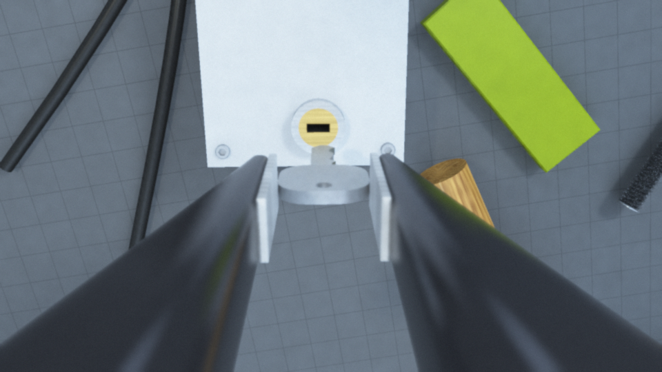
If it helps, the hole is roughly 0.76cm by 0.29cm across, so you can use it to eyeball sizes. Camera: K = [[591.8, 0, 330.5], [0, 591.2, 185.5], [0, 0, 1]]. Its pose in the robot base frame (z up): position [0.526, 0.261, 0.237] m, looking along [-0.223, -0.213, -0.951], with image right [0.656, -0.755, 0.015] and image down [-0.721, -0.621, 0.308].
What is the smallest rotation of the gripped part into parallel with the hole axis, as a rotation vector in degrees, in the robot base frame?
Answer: [0, 0, 0]
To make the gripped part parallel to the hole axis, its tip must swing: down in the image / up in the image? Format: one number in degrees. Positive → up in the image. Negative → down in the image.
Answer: 0
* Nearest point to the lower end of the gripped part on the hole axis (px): (318, 139)
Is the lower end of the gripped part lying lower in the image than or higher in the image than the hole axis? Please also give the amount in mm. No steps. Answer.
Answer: Lower, 2.7 mm
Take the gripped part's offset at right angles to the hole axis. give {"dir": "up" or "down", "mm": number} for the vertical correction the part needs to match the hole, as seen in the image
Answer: {"dir": "up", "mm": 2.7}
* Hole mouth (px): (318, 128)
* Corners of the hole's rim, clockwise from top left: (306, 123), (329, 123), (330, 132), (306, 132)
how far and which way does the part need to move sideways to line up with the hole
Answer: 1.6 mm left
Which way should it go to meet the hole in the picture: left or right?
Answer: Left
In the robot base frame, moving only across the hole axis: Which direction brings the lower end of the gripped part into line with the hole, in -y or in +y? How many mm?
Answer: +y, 3.0 mm
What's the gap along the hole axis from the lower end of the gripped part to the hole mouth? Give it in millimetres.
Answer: Hard to tell from nearly end-on: roughly 0 to 19 mm. A side view would settle it.
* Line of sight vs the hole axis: 12°
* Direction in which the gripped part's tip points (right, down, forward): [-0.02, -0.31, 0.95]
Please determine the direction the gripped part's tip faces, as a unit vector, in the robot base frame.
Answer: [0.00, 0.00, -1.00]
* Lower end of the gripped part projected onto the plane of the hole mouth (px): (323, 136)
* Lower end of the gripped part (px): (323, 148)
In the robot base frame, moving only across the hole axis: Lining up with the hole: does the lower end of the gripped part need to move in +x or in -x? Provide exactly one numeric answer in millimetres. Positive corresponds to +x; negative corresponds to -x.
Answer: 1.0
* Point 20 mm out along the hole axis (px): (317, 142)
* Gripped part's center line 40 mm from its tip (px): (323, 190)
